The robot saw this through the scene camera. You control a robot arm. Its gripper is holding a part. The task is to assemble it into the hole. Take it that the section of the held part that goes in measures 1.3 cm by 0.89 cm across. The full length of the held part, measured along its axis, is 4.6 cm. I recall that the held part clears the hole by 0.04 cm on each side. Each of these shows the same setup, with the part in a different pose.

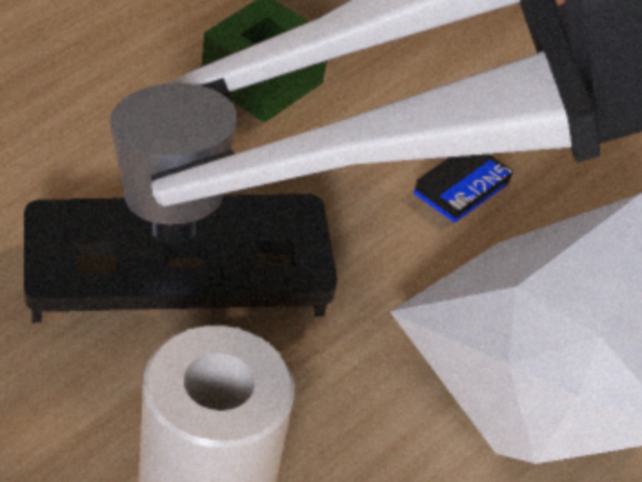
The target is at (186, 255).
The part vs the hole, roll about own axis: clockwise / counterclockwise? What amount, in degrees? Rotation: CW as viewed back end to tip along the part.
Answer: 0°
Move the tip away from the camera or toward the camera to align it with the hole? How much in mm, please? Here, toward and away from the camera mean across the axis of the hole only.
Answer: toward, 0.3 mm
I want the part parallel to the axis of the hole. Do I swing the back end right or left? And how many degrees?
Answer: right, 3°
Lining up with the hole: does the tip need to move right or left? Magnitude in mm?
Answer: right, 4.3 mm
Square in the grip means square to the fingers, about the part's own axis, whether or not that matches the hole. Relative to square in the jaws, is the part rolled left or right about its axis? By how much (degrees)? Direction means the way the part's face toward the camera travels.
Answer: 0°

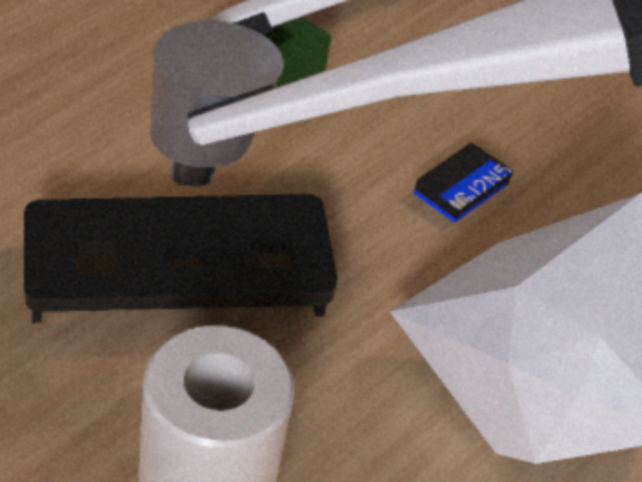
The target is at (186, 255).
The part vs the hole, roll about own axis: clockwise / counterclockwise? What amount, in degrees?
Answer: counterclockwise, 2°
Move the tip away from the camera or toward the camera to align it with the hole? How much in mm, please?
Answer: toward, 6.8 mm
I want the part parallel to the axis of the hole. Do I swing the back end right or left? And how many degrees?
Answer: left, 6°
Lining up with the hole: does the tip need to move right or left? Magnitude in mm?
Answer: right, 0.5 mm
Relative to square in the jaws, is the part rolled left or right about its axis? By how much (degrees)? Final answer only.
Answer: right, 5°

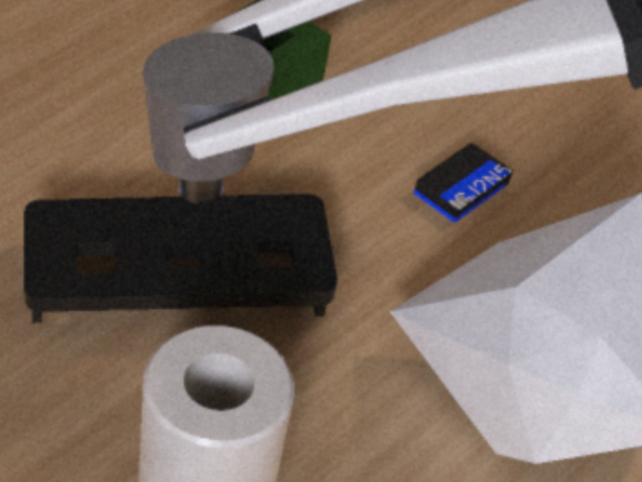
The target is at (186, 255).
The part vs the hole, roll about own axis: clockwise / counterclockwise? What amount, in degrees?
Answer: counterclockwise, 11°
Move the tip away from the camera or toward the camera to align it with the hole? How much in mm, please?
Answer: toward, 1.1 mm
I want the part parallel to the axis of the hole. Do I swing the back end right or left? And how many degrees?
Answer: right, 1°
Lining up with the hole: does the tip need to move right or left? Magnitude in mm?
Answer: left, 2.7 mm
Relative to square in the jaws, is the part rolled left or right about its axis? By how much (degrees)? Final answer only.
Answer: right, 11°

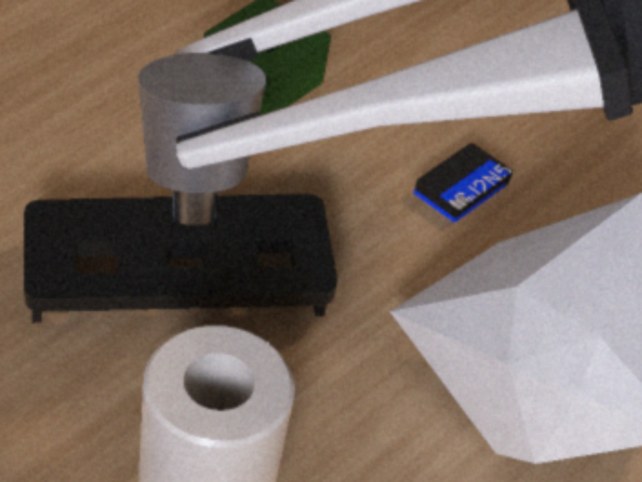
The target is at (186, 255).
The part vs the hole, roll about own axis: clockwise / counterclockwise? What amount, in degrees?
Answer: clockwise, 2°
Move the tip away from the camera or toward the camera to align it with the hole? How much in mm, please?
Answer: away, 1.0 mm
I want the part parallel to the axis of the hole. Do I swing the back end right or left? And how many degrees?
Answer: right, 1°
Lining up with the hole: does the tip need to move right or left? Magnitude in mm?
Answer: left, 1.3 mm
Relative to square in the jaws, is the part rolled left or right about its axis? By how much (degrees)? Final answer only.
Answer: 0°

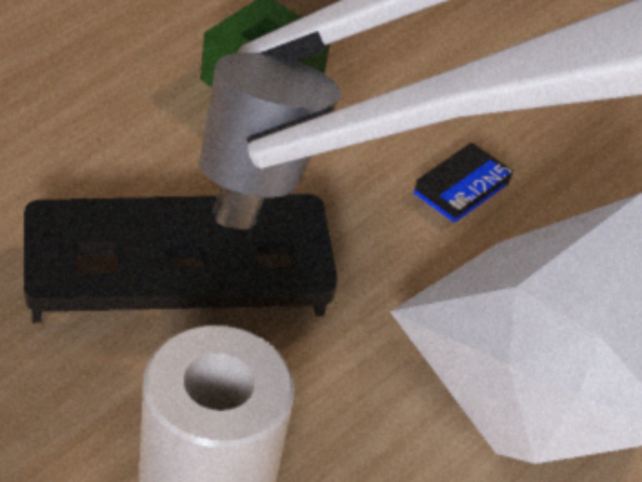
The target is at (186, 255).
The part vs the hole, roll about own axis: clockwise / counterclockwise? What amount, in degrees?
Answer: clockwise, 1°
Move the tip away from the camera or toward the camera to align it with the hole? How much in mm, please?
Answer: away, 5.6 mm
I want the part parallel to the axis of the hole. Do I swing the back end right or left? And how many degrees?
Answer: left, 10°
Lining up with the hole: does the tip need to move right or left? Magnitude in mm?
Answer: left, 12.9 mm
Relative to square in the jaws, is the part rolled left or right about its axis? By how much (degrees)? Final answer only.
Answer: left, 1°

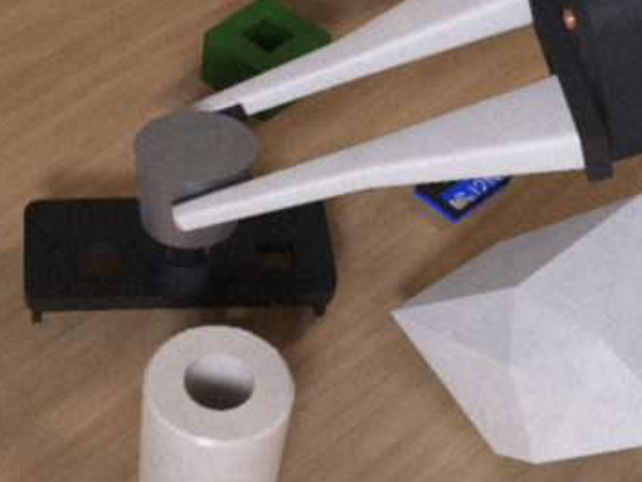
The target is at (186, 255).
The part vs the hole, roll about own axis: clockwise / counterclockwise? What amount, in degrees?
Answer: 0°
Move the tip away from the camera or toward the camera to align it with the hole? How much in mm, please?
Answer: 0.0 mm
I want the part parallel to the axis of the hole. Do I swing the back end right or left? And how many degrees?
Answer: 0°
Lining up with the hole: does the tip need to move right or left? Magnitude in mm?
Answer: 0.0 mm
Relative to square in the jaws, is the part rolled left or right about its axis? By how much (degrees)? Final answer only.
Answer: 0°
